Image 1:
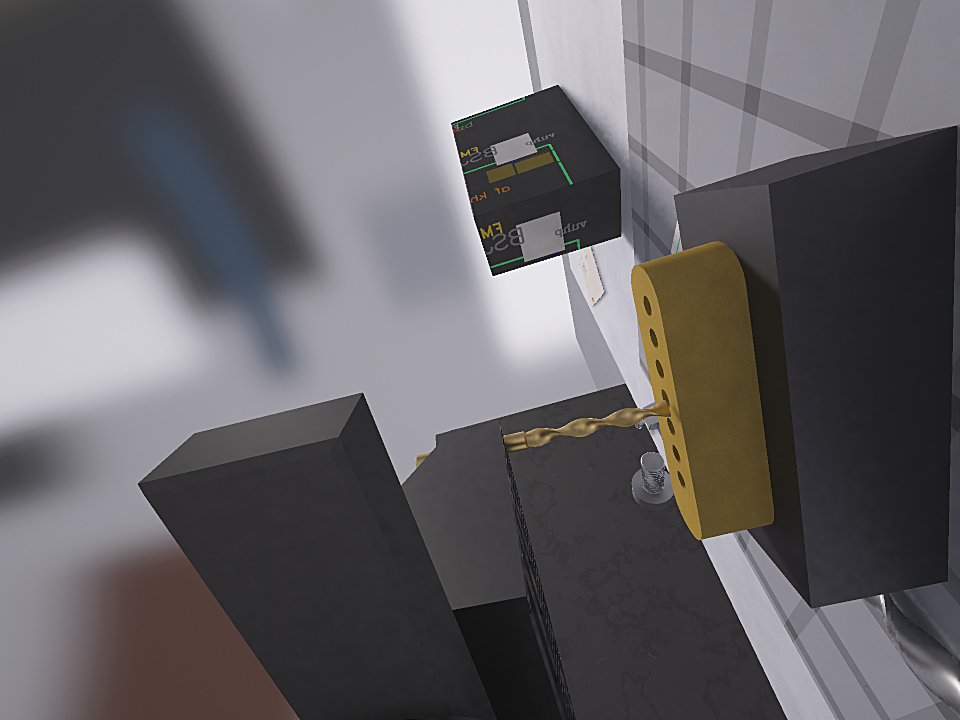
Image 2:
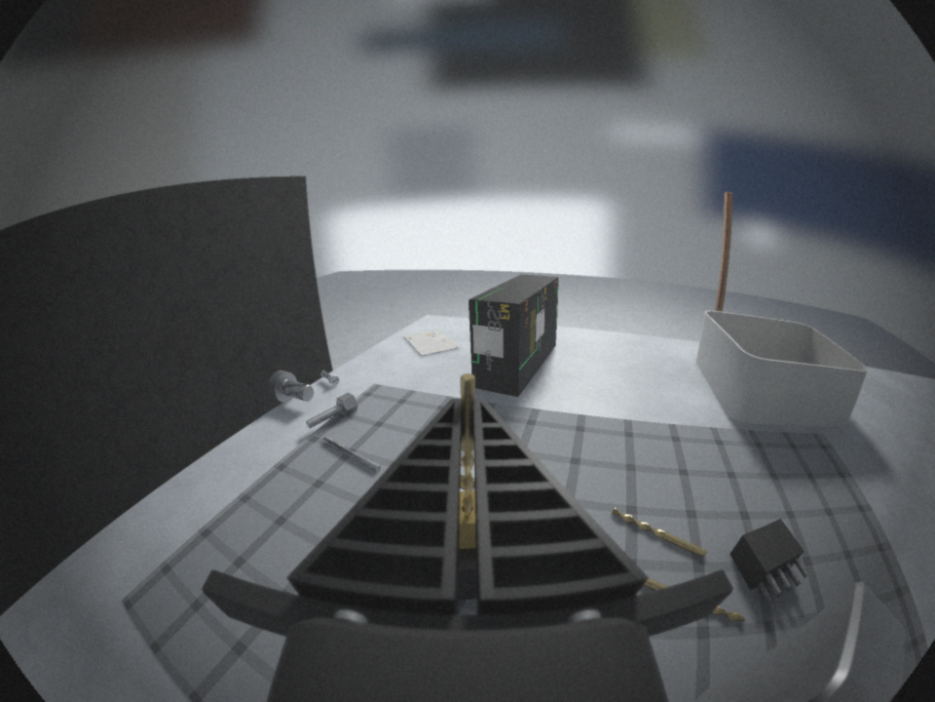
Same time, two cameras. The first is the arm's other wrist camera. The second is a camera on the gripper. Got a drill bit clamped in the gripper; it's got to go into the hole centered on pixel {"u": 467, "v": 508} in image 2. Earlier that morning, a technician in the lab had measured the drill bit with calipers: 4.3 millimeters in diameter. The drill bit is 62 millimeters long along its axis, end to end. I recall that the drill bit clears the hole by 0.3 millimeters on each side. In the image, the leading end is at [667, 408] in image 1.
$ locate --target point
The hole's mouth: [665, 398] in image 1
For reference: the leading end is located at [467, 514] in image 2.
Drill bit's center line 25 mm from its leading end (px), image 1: [563, 431]
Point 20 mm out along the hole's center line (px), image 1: [585, 419]
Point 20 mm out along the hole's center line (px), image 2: [464, 473]
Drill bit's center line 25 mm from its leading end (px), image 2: [467, 469]
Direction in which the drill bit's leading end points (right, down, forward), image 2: [0.00, 0.92, 0.38]
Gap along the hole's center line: 1.2 mm
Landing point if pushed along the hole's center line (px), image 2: [467, 516]
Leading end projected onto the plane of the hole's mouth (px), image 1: [672, 407]
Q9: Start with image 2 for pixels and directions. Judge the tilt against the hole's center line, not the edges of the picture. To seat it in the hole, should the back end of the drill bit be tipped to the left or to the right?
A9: left
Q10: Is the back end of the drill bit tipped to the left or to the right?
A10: right
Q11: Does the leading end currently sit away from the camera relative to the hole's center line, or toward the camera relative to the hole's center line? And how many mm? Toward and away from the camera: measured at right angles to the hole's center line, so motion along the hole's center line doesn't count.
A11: Toward, 4.4 mm
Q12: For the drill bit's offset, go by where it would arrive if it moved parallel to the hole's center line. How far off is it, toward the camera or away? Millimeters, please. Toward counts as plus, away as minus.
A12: +4.4 mm
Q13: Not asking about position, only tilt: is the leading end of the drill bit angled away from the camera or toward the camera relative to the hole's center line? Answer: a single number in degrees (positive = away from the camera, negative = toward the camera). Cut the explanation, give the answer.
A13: 0.2
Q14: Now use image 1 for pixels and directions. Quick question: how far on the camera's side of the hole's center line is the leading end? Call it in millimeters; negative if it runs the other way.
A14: 3.8
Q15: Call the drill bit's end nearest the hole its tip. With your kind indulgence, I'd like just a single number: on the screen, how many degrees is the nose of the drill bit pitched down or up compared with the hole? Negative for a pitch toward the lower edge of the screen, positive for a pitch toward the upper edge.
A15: -2.1°
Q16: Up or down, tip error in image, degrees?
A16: Down 2.1°
